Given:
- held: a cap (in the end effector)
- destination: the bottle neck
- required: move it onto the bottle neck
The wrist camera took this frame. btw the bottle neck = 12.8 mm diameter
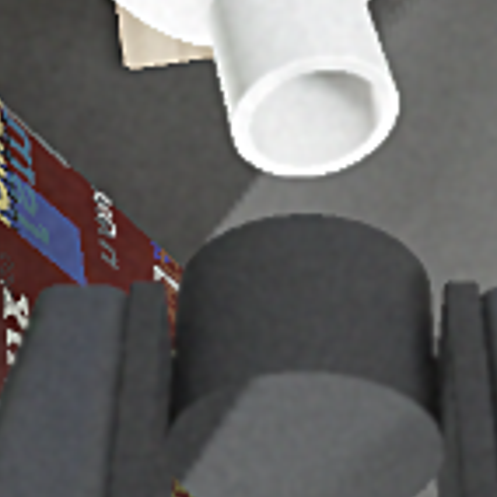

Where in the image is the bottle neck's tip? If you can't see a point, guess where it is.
(316, 120)
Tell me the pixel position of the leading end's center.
(304, 295)
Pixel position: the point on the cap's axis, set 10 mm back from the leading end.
(304, 410)
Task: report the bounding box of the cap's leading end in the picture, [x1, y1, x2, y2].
[178, 211, 430, 370]
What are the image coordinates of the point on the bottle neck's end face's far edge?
(330, 173)
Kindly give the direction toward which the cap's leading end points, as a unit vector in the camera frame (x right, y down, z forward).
[0.00, -0.71, 0.70]
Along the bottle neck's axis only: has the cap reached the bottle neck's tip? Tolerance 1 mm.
No
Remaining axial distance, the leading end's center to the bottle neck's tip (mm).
12.4 mm
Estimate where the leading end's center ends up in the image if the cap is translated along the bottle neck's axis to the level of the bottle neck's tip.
(272, 172)
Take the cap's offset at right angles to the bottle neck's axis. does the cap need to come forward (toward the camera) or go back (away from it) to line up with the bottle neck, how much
forward, 4.4 mm
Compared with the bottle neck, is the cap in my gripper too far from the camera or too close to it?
It's too far from the camera.
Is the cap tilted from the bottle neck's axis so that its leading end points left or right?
Right
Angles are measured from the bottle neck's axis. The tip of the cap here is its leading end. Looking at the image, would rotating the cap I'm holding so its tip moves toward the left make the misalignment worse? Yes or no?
No
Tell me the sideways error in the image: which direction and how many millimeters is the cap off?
Left, 4.4 mm
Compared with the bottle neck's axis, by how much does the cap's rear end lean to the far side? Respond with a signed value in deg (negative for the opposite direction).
-3.6
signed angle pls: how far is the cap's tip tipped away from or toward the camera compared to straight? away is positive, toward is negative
+3.6°
